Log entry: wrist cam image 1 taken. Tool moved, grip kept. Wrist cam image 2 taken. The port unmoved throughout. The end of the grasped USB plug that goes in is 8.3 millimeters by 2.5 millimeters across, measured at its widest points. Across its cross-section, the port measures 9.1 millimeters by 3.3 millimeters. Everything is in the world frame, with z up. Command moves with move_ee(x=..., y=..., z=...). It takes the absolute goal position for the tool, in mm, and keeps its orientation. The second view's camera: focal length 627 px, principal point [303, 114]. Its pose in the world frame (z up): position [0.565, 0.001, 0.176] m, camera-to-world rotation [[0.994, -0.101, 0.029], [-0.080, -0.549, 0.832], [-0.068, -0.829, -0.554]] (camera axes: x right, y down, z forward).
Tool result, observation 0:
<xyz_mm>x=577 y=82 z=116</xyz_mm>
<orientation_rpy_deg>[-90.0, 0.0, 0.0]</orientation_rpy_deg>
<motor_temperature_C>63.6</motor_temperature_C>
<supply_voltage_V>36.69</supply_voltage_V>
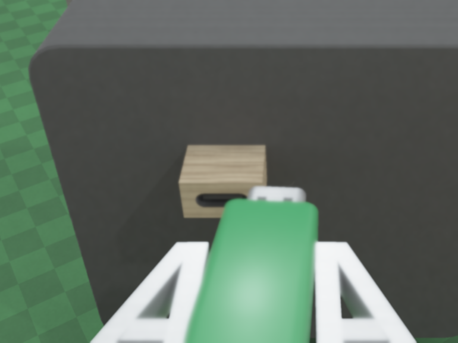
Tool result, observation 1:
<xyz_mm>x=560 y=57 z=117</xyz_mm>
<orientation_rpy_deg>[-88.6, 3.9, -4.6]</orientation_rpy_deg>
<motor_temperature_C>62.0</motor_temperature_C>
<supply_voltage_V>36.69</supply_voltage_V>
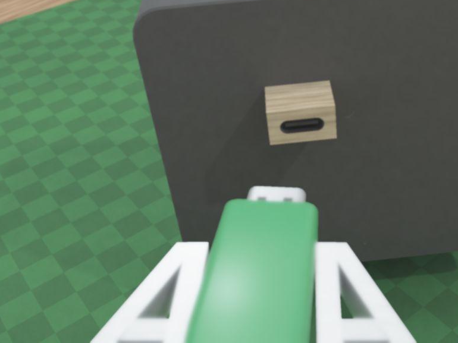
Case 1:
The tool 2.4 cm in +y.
move_ee(x=560, y=81, z=117)
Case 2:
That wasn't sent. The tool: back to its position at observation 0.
move_ee(x=577, y=82, z=116)
